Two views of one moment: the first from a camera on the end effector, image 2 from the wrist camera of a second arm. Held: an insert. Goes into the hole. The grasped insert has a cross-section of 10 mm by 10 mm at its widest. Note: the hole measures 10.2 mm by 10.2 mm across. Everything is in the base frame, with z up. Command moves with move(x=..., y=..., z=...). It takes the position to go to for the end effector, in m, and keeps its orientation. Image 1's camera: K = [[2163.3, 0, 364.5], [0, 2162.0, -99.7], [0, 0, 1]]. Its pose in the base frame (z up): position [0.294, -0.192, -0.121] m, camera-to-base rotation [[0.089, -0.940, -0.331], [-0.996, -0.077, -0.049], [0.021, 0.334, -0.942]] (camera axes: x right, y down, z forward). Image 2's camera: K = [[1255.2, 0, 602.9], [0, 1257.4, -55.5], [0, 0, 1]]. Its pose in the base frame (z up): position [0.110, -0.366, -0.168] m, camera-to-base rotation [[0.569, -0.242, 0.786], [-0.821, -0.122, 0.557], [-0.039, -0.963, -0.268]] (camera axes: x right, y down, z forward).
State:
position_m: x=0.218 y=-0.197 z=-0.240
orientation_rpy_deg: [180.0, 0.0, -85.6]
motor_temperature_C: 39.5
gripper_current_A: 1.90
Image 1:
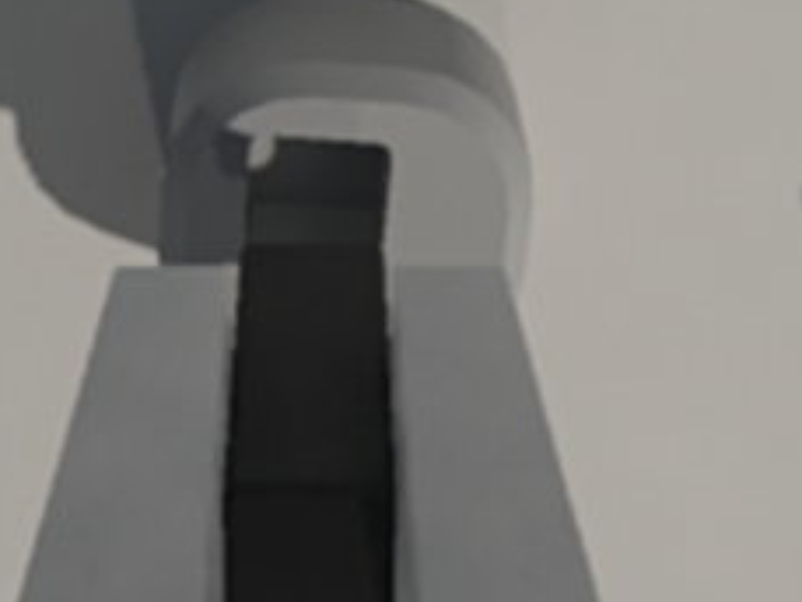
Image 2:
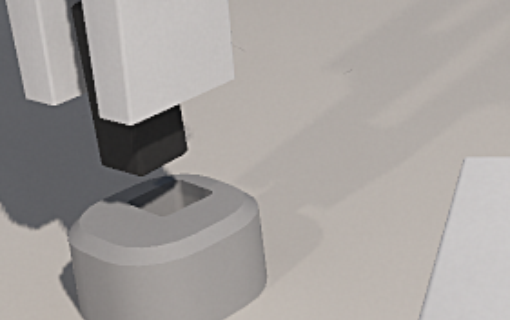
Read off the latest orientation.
[180.0, 0.0, -85.6]
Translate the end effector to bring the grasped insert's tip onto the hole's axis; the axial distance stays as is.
move(x=0.221, y=-0.197, z=-0.240)
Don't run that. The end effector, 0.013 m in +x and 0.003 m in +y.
move(x=0.231, y=-0.194, z=-0.240)
